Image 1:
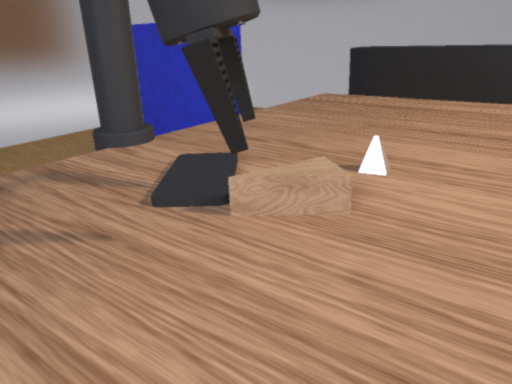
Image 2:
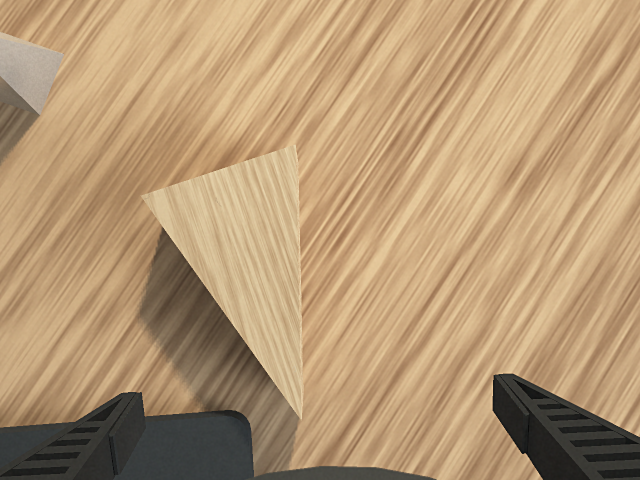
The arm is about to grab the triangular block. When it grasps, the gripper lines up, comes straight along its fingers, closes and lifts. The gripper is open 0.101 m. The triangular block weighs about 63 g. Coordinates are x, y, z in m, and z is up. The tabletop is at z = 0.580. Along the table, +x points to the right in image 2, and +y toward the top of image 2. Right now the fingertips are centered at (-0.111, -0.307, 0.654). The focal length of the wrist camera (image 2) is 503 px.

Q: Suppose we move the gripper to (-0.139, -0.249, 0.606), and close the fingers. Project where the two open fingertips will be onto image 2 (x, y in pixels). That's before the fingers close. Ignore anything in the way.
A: (116, 225) and (374, 213)

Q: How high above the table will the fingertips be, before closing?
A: 0.026 m

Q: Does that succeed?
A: Yes
